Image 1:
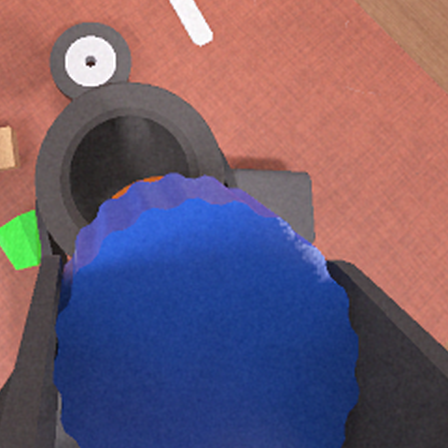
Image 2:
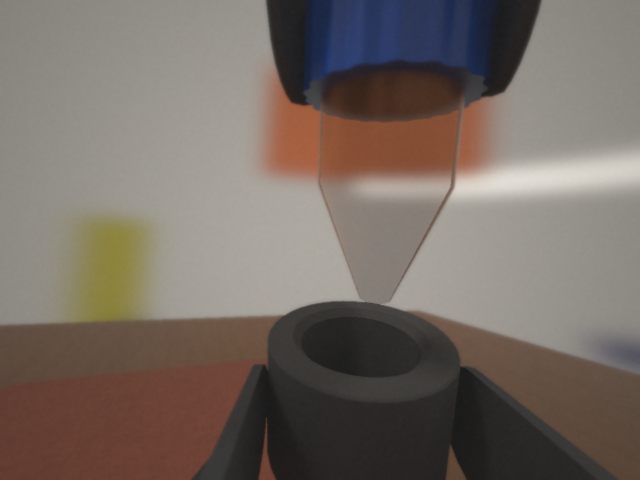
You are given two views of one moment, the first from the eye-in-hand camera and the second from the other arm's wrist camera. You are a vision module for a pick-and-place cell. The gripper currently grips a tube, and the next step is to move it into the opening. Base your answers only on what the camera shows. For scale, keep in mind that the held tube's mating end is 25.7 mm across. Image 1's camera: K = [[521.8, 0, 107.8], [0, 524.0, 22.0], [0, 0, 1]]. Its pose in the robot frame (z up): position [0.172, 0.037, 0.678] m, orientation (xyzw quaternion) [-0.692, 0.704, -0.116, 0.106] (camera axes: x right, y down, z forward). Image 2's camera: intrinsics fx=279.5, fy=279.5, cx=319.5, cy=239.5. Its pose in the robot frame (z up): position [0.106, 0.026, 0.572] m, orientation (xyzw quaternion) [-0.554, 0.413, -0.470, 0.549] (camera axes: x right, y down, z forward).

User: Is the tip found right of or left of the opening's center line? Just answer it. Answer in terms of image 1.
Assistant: right
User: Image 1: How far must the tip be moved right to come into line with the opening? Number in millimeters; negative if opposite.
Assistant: -3.1
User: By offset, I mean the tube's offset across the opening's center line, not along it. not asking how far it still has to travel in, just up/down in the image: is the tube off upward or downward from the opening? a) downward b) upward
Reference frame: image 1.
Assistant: a
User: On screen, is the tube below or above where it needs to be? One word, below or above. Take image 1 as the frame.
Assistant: below
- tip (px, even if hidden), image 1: (149, 219)
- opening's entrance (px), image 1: (130, 178)
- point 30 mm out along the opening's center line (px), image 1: (143, 211)
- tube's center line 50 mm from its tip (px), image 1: (200, 341)
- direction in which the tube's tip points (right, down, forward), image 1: [-0.03, 0.11, 0.99]
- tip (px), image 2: (374, 298)
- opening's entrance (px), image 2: (359, 334)
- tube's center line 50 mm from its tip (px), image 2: (393, 35)
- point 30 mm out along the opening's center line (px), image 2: (367, 209)
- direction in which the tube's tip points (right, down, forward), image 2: [-0.04, 0.99, 0.16]
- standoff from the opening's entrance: 11.7 mm
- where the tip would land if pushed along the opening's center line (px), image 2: (371, 349)
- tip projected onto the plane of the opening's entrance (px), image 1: (143, 206)
